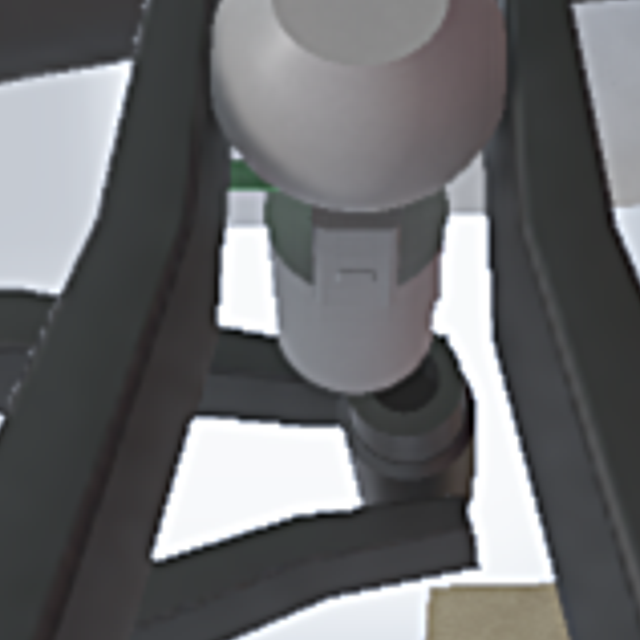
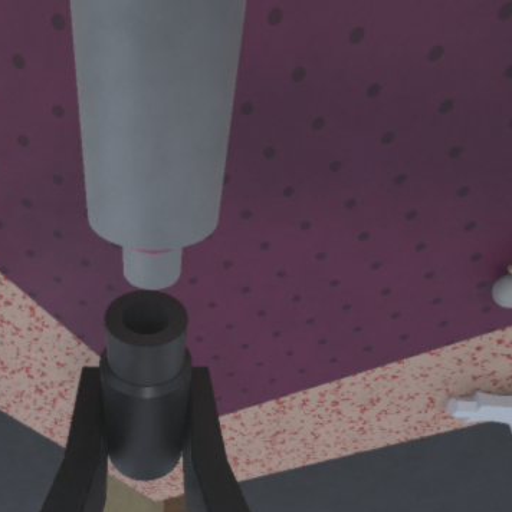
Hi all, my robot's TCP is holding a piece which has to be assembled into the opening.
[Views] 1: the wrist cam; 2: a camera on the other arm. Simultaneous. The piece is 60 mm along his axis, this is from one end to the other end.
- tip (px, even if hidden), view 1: (354, 347)
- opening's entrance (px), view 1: (404, 378)
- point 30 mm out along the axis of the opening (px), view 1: (391, 259)
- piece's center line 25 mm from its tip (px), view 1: (356, 236)
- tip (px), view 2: (151, 273)
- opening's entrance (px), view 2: (146, 317)
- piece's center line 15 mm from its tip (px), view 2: (154, 151)
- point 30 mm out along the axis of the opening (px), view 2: (148, 101)
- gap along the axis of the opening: 11.6 mm
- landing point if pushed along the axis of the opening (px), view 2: (150, 338)
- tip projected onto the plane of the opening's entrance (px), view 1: (362, 387)
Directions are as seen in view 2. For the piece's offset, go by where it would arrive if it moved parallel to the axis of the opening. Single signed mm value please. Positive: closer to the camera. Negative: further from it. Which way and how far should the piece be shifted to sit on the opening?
-4.7
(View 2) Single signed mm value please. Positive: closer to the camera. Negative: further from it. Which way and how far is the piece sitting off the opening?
4.7
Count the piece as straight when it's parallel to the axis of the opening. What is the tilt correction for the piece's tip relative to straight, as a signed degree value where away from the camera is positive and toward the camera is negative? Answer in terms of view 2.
+4°
